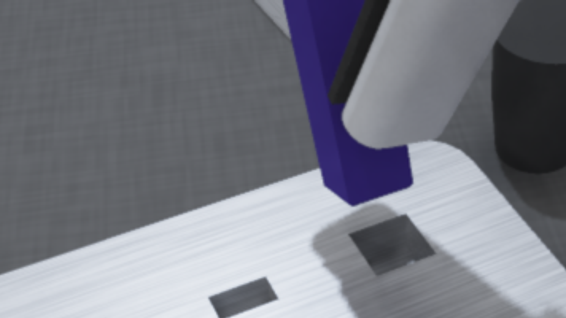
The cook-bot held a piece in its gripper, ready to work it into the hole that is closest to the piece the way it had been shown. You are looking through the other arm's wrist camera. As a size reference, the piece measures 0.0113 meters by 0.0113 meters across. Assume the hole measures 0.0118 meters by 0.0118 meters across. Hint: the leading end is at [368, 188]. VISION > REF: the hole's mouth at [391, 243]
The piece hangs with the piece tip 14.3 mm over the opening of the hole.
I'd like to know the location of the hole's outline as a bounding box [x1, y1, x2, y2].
[347, 213, 436, 276]

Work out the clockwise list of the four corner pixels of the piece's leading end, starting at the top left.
[329, 189], [383, 172], [408, 188], [352, 207]

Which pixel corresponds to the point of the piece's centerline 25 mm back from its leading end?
[337, 26]

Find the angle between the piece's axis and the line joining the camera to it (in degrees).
69°

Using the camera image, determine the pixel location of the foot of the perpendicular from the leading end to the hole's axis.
[390, 180]

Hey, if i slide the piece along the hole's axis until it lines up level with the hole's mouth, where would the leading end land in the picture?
[371, 252]

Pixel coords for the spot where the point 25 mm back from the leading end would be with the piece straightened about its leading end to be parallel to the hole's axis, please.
[361, 47]

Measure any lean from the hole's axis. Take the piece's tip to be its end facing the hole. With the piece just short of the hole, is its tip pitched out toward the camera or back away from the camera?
Out toward the camera

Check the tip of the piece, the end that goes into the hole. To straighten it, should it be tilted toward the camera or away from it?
Away from it

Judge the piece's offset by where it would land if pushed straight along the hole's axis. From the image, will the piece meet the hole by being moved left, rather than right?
No

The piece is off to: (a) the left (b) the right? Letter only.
a

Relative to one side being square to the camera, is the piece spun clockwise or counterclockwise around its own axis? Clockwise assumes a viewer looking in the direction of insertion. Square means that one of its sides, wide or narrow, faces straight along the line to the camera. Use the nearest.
counterclockwise

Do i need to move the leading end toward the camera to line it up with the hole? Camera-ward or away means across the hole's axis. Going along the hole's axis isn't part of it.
no

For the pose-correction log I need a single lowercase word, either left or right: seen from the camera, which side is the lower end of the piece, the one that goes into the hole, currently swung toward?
right

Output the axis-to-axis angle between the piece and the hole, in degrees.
21°
